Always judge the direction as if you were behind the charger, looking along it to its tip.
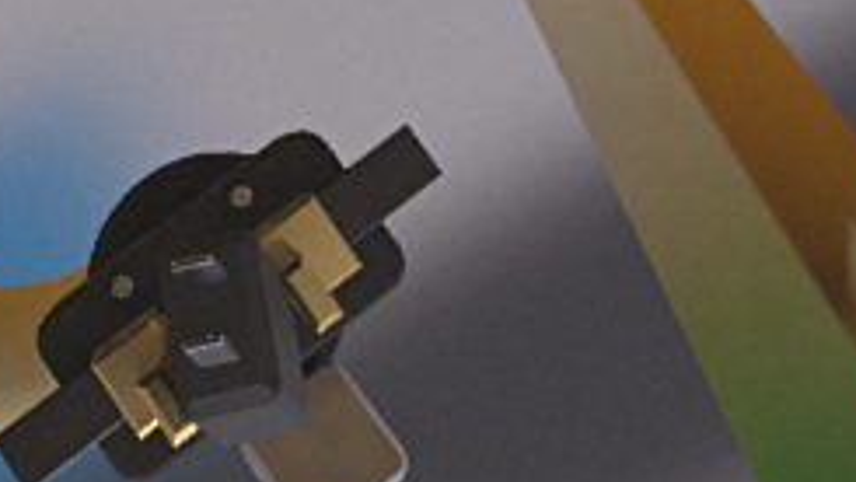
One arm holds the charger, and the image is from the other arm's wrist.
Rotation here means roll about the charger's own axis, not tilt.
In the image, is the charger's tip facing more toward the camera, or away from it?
Toward
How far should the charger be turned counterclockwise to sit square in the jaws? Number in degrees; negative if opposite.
-25
